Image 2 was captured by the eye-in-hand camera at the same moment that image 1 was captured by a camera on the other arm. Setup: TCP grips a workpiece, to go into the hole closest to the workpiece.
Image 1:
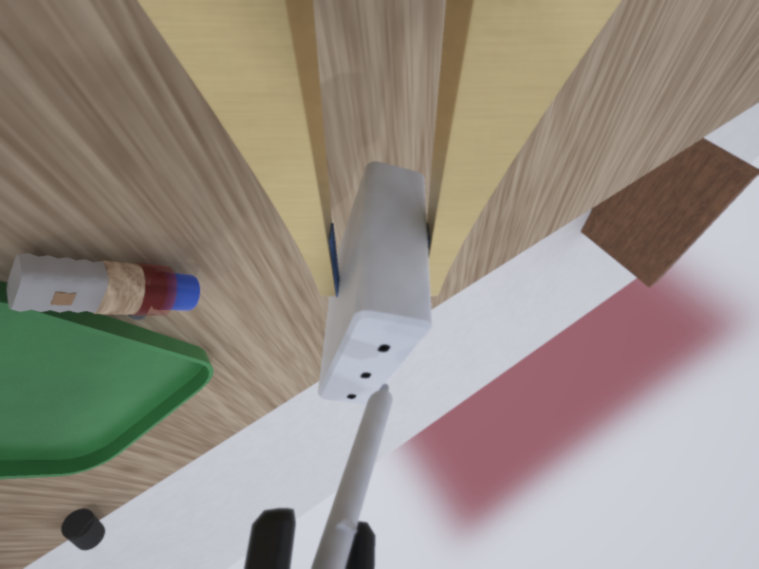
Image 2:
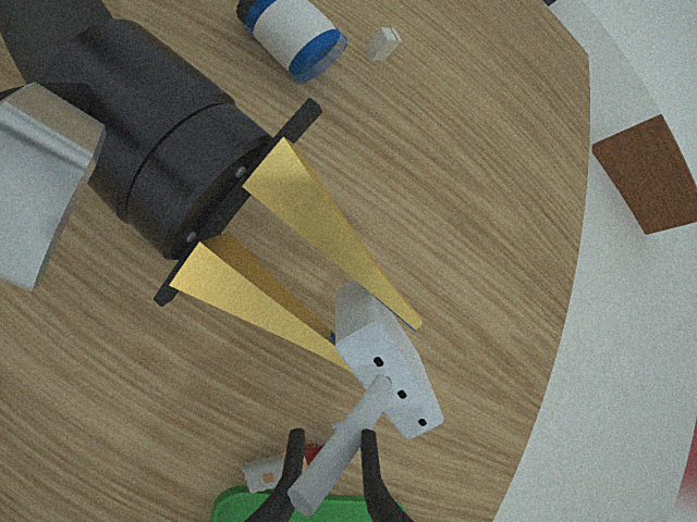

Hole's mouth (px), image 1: [383, 348]
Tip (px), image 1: [384, 387]
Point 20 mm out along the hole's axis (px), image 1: [381, 427]
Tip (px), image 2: [388, 379]
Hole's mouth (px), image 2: [378, 361]
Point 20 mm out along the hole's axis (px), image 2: [385, 394]
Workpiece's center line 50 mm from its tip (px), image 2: [323, 472]
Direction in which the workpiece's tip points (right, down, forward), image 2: [0.39, -0.16, 0.91]
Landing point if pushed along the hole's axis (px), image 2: [385, 365]
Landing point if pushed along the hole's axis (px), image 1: [385, 354]
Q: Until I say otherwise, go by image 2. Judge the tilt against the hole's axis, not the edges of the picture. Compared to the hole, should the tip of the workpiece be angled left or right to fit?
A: Left.
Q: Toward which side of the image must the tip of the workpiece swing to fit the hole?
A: Left
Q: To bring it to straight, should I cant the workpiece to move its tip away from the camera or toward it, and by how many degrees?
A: Tip toward the camera, 11°
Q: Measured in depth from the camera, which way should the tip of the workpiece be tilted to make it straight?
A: Toward the camera
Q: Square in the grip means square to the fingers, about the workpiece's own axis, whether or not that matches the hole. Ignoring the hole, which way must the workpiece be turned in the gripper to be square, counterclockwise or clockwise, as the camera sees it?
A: It must be turned clockwise in the gripper.
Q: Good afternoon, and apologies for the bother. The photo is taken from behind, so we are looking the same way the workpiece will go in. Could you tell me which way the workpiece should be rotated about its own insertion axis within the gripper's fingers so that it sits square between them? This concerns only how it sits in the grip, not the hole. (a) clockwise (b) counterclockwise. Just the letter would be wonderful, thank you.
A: a
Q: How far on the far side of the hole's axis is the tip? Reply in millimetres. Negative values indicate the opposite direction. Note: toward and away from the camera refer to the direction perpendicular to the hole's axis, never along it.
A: 2.4
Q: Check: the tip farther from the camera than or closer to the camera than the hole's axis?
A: Farther
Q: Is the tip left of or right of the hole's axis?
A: Right
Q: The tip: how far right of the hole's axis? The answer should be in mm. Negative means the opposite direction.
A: 2.2
